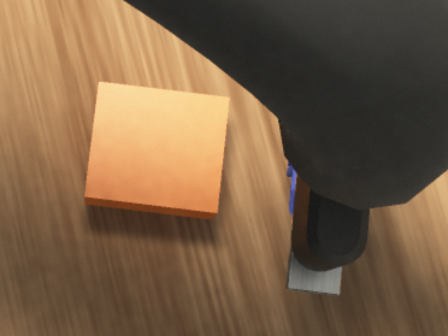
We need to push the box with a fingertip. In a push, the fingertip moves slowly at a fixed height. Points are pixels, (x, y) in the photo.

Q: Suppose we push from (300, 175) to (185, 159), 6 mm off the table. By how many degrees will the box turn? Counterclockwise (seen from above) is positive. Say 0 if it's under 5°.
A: 0
